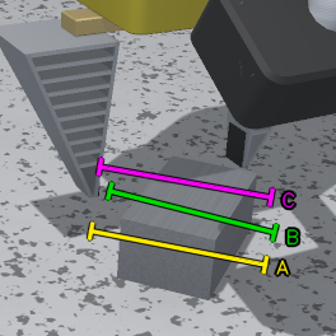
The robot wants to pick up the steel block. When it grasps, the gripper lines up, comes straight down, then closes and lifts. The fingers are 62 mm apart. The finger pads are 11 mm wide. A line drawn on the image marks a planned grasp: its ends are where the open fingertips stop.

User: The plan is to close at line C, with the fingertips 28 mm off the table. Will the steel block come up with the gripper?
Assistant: No
